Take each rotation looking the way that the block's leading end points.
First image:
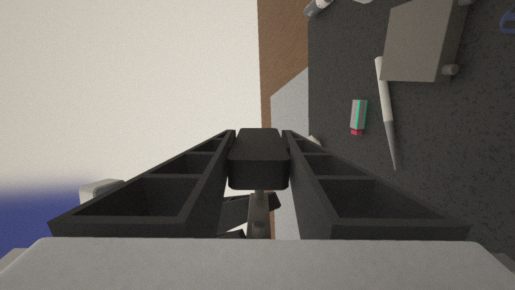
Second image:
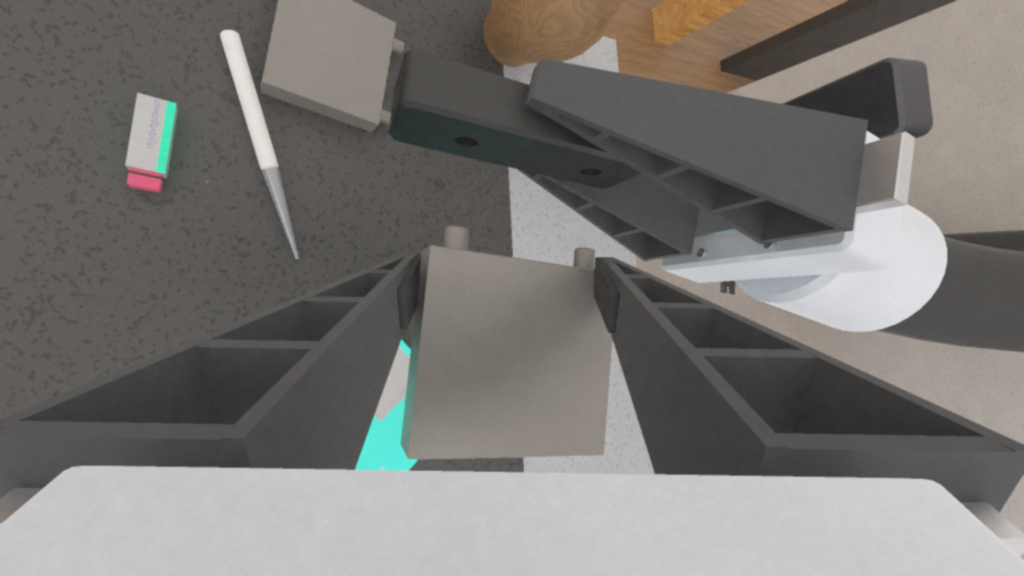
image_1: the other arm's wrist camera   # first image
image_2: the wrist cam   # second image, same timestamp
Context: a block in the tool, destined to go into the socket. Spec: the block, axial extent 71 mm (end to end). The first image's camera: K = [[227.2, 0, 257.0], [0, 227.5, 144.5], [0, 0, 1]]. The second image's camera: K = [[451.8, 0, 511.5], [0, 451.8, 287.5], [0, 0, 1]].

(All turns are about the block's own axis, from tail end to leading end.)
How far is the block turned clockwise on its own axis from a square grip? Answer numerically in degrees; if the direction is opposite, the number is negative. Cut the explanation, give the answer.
21
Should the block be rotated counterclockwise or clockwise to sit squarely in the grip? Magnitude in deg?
counterclockwise, 21 deg
